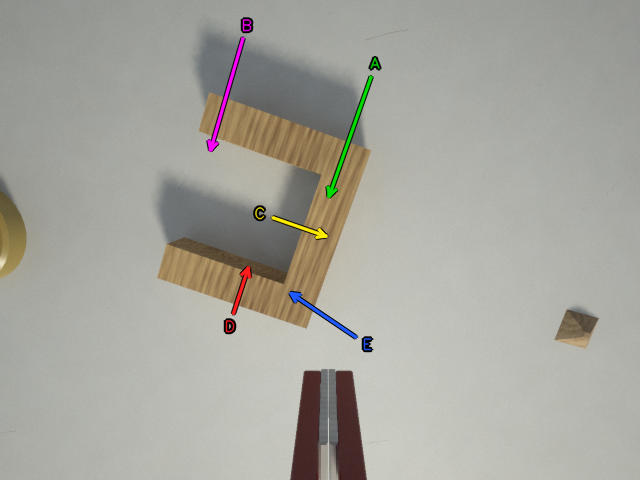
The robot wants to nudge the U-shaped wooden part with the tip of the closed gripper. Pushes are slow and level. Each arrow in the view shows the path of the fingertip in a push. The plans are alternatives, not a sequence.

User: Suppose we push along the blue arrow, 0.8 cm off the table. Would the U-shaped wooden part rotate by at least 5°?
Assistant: Yes.

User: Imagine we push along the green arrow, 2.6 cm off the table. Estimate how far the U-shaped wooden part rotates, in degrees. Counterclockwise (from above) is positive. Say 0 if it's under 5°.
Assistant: -10

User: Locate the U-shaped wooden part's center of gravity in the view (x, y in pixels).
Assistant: [279, 219]
